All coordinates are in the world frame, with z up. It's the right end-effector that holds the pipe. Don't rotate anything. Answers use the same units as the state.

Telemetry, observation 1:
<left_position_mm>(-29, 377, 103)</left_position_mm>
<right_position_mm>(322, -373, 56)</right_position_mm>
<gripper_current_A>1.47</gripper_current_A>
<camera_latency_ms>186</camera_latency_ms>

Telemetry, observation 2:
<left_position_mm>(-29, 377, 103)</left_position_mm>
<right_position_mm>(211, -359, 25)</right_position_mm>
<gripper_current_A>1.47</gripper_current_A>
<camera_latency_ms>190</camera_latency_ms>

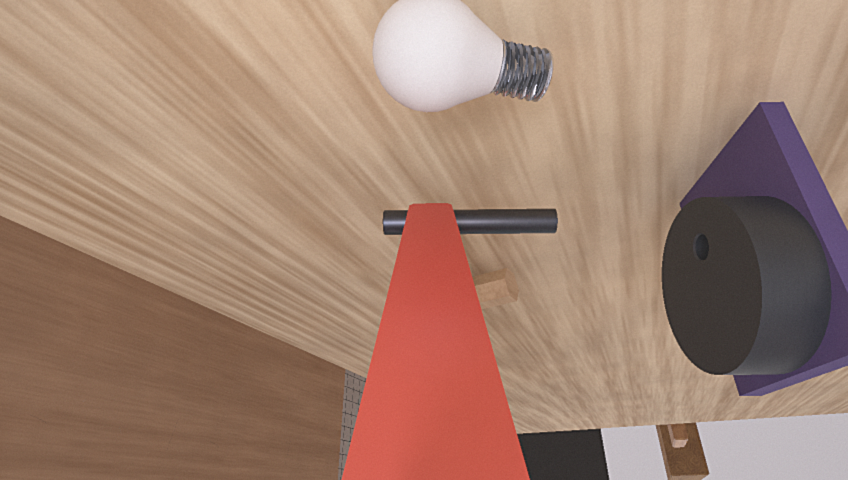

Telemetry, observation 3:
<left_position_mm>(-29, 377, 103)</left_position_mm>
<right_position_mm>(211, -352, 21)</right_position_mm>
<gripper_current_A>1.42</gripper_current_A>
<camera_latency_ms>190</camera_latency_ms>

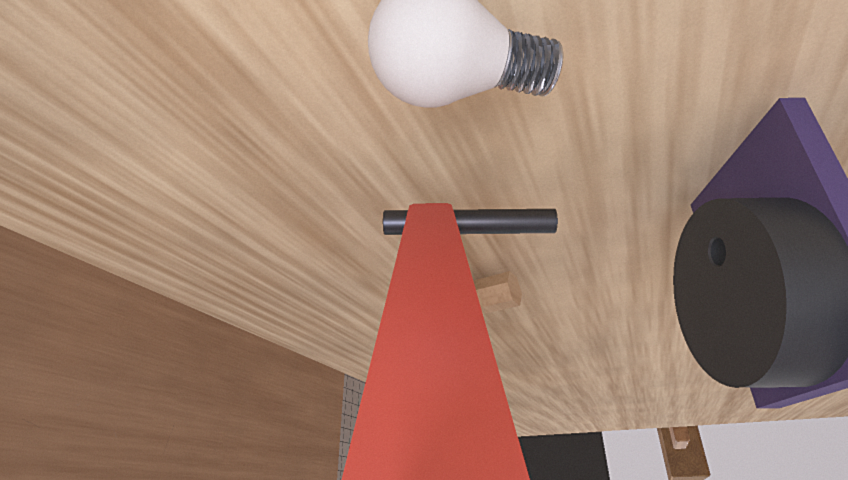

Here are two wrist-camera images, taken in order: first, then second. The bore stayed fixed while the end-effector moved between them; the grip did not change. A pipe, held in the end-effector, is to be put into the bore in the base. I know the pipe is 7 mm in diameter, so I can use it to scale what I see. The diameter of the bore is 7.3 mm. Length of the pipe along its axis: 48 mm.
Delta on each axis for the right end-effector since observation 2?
(0, 7, -4)
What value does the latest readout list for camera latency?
190 ms
